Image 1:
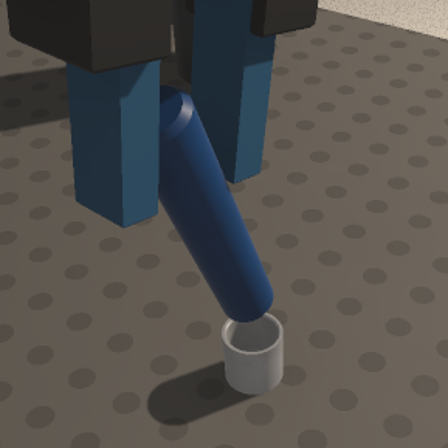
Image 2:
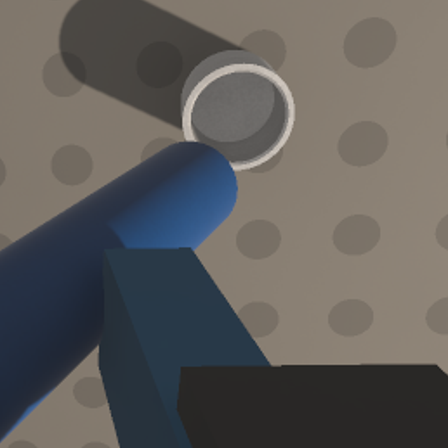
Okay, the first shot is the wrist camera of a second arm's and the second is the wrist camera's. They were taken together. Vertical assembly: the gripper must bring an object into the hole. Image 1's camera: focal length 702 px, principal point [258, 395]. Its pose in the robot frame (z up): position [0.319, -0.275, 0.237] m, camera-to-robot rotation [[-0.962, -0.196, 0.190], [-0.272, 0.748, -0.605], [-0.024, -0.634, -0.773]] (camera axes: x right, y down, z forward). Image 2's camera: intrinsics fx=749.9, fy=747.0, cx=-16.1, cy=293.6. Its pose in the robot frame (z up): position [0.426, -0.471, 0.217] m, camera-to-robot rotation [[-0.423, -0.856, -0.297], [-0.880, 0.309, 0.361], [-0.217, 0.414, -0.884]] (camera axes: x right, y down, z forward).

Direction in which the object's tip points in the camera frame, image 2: [0.54, -0.37, 0.75]

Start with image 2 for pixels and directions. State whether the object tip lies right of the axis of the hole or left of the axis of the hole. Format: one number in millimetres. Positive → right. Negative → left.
-10.4

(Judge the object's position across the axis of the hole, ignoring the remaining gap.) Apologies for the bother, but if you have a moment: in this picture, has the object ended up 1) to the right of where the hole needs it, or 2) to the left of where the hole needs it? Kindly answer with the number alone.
2
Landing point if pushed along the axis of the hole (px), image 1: [251, 355]
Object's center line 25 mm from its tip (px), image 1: [230, 264]
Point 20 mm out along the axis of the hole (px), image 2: [245, 137]
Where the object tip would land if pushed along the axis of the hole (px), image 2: [189, 151]
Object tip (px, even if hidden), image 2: [192, 185]

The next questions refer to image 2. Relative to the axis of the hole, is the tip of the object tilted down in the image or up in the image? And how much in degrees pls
1 degree up
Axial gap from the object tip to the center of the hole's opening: 30.0 mm
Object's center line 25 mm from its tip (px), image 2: [148, 220]
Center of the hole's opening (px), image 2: [237, 118]
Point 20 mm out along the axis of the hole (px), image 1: [250, 296]
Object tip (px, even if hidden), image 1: [248, 301]
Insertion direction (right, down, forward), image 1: [0.02, 0.63, 0.77]

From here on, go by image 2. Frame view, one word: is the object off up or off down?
down

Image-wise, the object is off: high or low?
Low
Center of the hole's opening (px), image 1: [252, 331]
